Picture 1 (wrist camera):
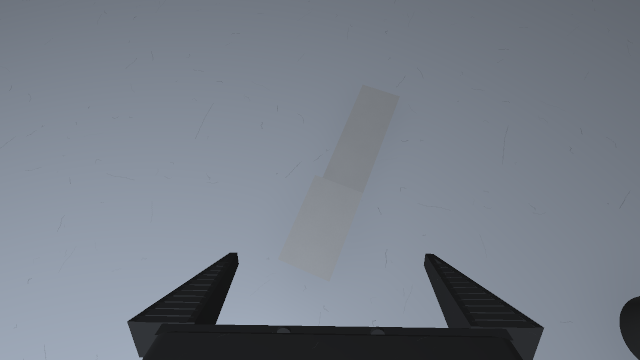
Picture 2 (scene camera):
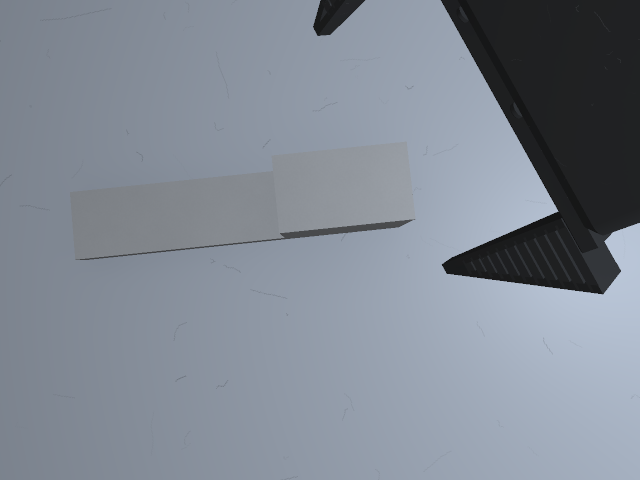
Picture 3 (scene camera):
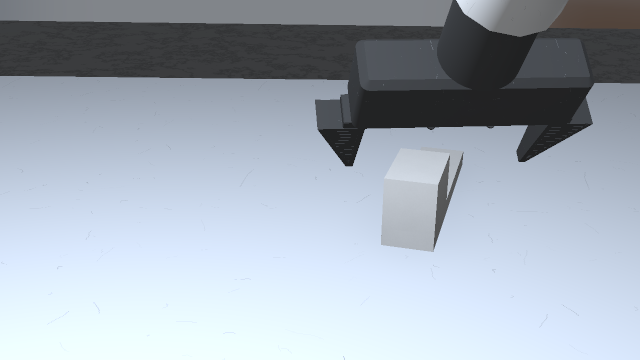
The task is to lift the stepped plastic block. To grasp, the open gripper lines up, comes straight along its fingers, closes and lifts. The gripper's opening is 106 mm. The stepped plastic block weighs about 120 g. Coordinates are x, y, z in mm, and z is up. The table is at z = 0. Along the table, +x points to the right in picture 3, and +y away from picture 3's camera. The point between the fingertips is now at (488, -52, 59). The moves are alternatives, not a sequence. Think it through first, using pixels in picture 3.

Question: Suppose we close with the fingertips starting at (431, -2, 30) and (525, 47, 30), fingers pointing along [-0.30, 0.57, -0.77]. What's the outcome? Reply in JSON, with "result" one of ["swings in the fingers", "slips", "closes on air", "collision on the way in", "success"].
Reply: Open fingertips: (341, 171) and (465, 150)
Their height above the table: 30 mm
Way in: clear.
The fingers overlap it by 25 mm from their tips.
They meet a corner or a slope.
That's too steep for friction to hold.
Answer: {"result": "slips"}

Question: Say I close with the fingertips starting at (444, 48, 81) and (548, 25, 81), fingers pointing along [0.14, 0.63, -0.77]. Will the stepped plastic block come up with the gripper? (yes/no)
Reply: Open fingertips: (359, 80) and (508, 91)
Their height above the table: 81 mm
Way in: clear.
Between the pads: nothing. They close 50 mm to the side of it.
Answer: no
